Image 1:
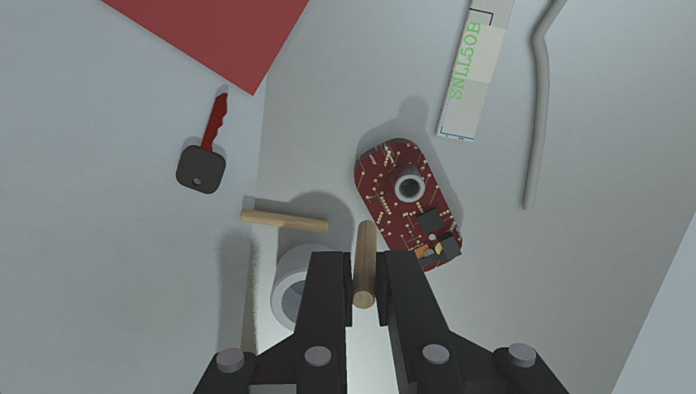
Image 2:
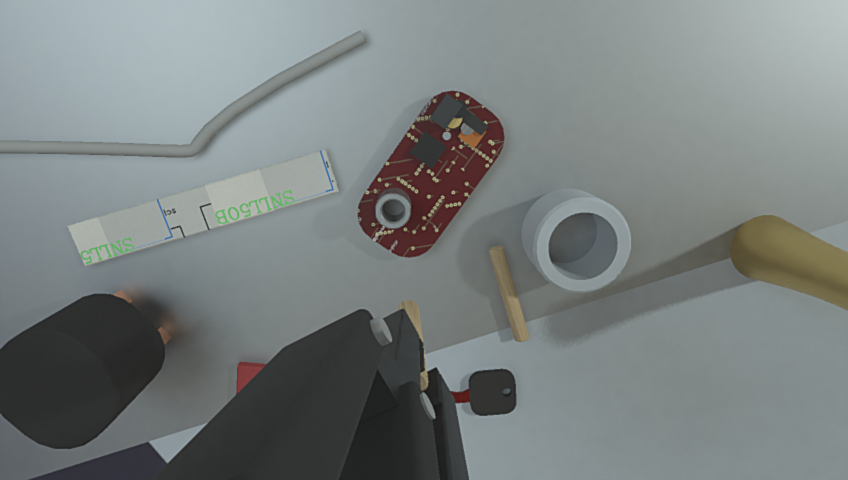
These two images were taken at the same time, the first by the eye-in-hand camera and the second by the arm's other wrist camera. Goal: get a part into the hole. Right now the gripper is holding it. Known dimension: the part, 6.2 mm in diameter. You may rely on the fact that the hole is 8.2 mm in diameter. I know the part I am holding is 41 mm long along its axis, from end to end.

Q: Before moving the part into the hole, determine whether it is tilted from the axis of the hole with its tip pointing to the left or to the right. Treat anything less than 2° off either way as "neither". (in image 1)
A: Right

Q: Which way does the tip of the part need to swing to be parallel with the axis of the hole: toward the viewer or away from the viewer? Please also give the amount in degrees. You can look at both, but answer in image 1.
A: Toward, 1°

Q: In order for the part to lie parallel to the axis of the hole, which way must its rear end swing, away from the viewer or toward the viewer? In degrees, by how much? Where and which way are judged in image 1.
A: Away, 1°

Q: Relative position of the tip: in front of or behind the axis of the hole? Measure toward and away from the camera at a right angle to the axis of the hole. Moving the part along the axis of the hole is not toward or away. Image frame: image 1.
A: In front
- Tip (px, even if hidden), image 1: (367, 227)
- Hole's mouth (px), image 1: (409, 188)
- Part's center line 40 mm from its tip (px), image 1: (363, 296)
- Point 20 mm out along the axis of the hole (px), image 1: (417, 206)
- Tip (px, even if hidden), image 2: (408, 308)
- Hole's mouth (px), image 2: (392, 211)
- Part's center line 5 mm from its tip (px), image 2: (408, 316)
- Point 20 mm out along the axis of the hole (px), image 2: (390, 221)
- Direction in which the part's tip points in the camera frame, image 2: [-0.06, -0.30, 0.95]
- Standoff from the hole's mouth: 47 mm
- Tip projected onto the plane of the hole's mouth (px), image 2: (408, 265)
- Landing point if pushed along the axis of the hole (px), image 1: (360, 179)
